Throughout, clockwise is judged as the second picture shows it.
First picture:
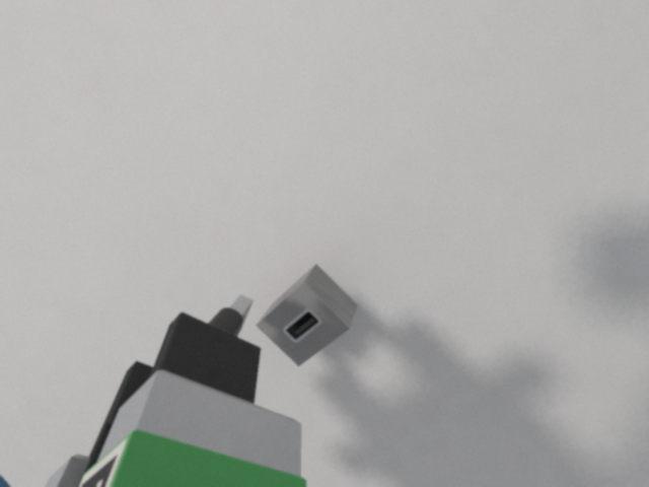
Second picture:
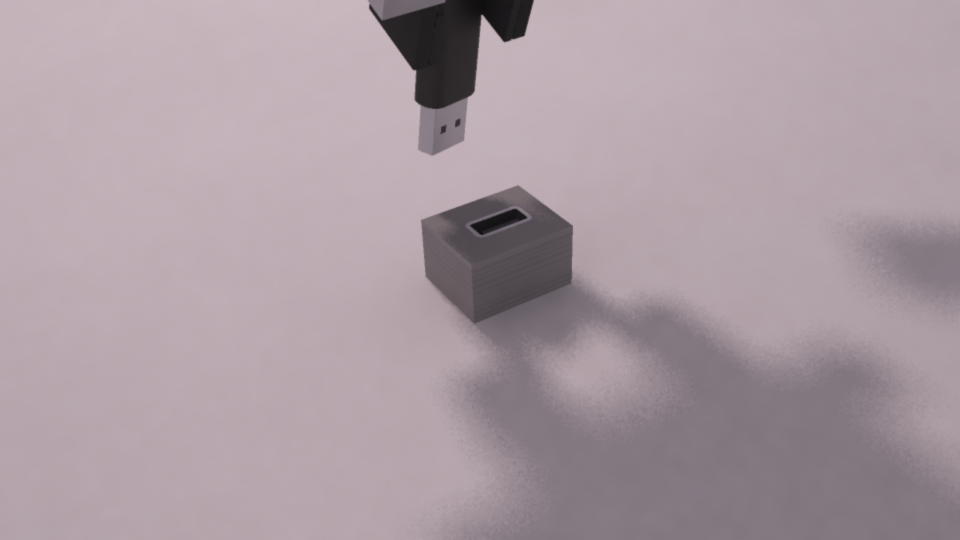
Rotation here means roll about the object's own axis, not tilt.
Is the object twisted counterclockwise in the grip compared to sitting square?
Yes
